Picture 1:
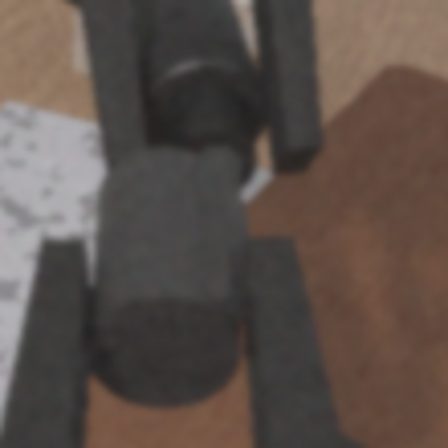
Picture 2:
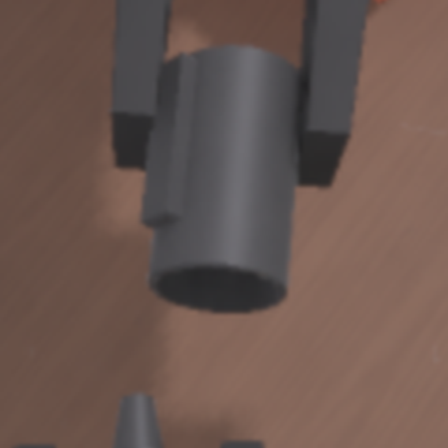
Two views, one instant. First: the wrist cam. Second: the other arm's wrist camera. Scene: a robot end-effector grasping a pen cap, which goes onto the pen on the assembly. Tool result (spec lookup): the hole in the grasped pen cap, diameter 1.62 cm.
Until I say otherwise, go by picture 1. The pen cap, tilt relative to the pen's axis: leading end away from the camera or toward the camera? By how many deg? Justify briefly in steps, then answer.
Leading end at (163, 201)
30 mm back along its center line: (164, 355)
If it were straight, that would be at (194, 354)
The difference has a component of 5.6 px toward the camera
At about 6.13 px/mm, that's 5.6 / 6.13 = 0.9 mm
Its back end leans asin(0.9 / 30) = 2° that way, so its leading end points away from the camera
Answer: Away, 2 degrees

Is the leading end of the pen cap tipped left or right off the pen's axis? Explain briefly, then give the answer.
Leading end at (163, 201)
30 mm back along its center line: (164, 355)
If it were straight, that would be at (194, 354)
The difference has a component of 29.6 px left
At about 8.55 px/mm, that's 29.6 / 8.55 = 3.5 mm
Its back end leans asin(3.5 / 30) = 7° that way, so its leading end points right
Answer: Right

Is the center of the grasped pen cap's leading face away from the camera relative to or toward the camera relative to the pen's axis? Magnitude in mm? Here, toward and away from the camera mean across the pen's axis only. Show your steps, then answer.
Picture 1: leading end at (163, 201), pen at (225, 198)
Picture 2: leading end at (217, 291), pen at (137, 398)
Let g be the gap along the axis, d the offset away from picture 1's camera, and s the offset to the right in picture 1
s ≈ -8.6 mm
In picture 1 it looks -1.7 mm out along the axis: 0.62 g + 0.79 d + 0.03 s = -1.7
In picture 2 it looks 13.7 mm out along the axis: 0.97 g - 0.25 d + 0.05 s = 13.7
Solving: g = 11.7 mm, d = -11.0 mm
Answer: Toward, 11.0 mm
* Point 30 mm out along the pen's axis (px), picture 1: (262, 336)
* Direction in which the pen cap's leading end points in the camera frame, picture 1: [0.00, -0.60, 0.80]
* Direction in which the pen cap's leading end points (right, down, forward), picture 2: [-0.10, 0.97, -0.24]
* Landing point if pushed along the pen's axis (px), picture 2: (220, 378)
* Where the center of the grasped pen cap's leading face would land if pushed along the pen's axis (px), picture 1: (153, 152)
